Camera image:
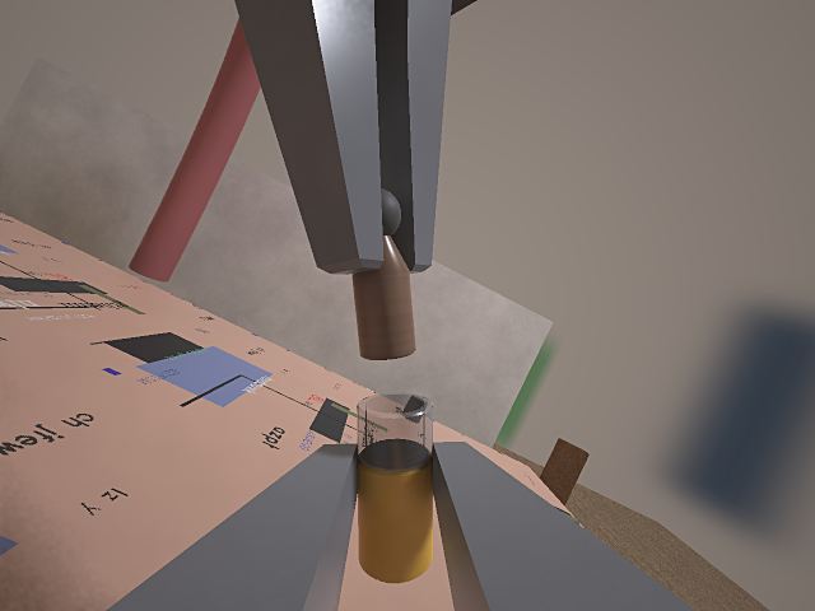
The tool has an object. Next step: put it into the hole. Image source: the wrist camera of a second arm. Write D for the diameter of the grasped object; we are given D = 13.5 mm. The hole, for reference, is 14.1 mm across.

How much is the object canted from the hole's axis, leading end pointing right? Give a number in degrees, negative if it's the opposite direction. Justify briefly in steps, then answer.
Leading end at x=388, y=353
10 mm back along its center line: x=384, y=312
If it were straight, that would be at x=388, y=312
The difference has a component of 3.6 px left
At about 4.21 px/mm, that's 3.6 / 4.21 = 0.9 mm
Its rear end leans asin(0.9 / 10) = 5° that way, so its leading end points right
Answer: 5
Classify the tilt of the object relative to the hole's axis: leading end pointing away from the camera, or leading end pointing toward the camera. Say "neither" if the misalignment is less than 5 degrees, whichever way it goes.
neither
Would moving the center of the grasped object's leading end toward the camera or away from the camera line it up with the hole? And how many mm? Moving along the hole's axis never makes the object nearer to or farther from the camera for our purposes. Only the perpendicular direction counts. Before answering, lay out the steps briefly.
Leading end at x=388, y=353, hole at x=395, y=403
Gap along the axis ≈ 11.7 mm
Pushed straight in, it lands at x=388, y=401
Its miss has a component of 1.5 px away from the camera
Scale that way ≈ 1.32 px/mm
Offset = 1.5 / 1.32 = 1.1 mm
Answer: Toward, 1.1 mm
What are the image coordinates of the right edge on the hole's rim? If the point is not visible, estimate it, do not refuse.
x=424, y=402
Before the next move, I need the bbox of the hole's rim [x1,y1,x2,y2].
[365, 394, 424, 413]
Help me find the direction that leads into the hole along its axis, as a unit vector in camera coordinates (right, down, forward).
[0.00, 1.00, 0.06]
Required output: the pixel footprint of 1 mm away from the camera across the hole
1.3
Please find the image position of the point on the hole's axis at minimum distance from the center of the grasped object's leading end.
x=394, y=354
